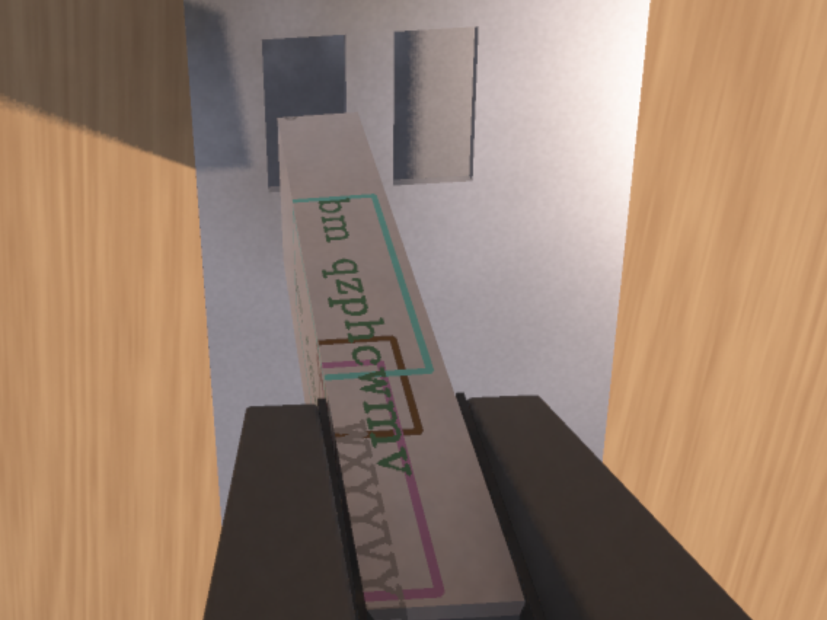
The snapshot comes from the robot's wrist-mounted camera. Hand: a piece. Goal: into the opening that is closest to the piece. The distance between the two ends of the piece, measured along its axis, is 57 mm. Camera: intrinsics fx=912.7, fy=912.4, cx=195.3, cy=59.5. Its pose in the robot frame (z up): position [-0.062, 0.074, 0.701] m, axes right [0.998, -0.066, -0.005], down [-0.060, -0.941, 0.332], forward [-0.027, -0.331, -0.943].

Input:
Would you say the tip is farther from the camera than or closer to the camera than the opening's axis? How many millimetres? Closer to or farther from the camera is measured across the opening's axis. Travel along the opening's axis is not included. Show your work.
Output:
Tip at [318, 187], opening at [305, 116]
Gap along the axis ≈ 13.0 mm
Pushed straight in, it lands at [306, 140]
Its miss has a component of 23.8 px farther from the camera
Scale that way ≈ 7.08 px/mm
Offset = 23.8 / 7.08 = 3.4 mm
Answer: farther, 3.4 mm
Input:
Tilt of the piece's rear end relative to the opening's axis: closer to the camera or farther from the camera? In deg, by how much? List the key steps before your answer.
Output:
If it were straight, the piece would be seen about 28° from end-on
It's seen about 35° from end-on
Its rear end leans 35 - 28 = 7° farther from the camera, so its tip points closer to the camera
Answer: farther, 7°
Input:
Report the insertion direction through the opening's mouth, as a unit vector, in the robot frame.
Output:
[0.00, 0.00, -1.00]
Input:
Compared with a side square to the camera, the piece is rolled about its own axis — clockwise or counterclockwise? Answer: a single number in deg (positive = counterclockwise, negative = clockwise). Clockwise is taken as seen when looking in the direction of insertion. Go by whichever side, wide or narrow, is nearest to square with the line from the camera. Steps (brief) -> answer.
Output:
Across its tip, its midline runs from [284, 189] to [352, 184]
Square to the camera, that would run from [284, 194] to [352, 179]
So it's rolled about 10° clockwise
Answer: -10
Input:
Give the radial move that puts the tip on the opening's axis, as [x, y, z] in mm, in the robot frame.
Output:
[0.0, 3.4, 0.0]
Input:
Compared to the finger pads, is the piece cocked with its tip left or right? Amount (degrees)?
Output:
left, 2°
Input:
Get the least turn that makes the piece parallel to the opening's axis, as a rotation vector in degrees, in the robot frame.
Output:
[-7, 0, 0]
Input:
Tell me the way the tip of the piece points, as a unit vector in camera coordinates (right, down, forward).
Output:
[-0.01, -0.44, 0.90]
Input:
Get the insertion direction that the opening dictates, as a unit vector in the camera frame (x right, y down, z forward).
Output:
[0.01, -0.33, 0.94]
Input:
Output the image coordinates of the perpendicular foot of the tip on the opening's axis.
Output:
[318, 160]
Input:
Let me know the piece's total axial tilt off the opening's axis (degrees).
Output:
7°
